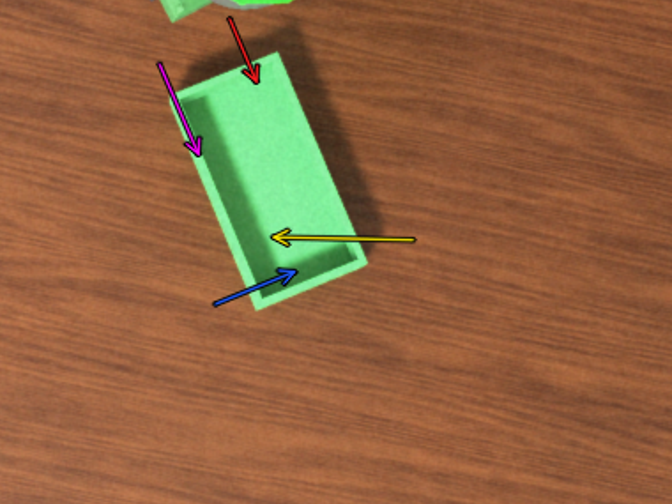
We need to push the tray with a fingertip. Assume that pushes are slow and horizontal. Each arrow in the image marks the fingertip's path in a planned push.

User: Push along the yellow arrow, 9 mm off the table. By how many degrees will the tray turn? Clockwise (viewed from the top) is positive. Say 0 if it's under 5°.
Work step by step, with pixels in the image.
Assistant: The push goes from [413, 239] to [273, 237].
In the image, it goes mostly left.
The center of mass is at [266, 182].
The push's line passes below the center of mass.
Pushing left, below the center of mass, turns it clockwise.
Answer: 29
